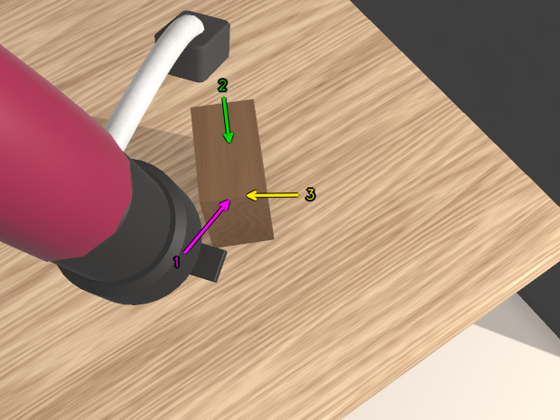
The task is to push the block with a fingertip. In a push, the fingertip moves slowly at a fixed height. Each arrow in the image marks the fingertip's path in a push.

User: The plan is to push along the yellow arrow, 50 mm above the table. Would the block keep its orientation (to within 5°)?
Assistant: No.
